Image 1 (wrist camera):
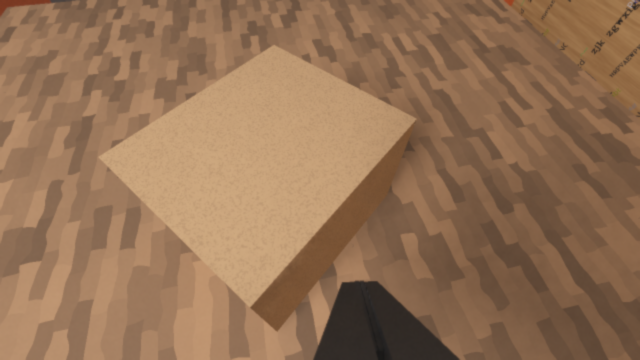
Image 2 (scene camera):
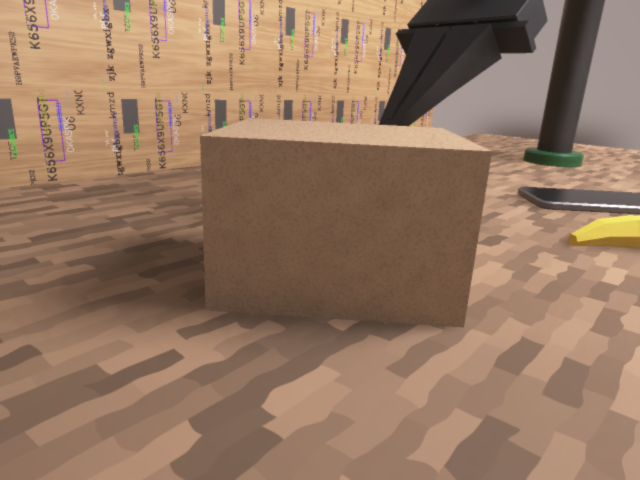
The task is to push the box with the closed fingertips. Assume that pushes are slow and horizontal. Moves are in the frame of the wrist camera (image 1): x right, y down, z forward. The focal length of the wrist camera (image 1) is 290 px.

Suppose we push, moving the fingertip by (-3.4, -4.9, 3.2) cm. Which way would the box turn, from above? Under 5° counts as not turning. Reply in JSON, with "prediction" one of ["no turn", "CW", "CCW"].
{"prediction": "no turn"}

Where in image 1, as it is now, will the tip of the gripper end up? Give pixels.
(286, 171)

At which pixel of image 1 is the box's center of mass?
(275, 180)

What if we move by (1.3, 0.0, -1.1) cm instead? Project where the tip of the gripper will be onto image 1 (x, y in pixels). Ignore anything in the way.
(399, 299)
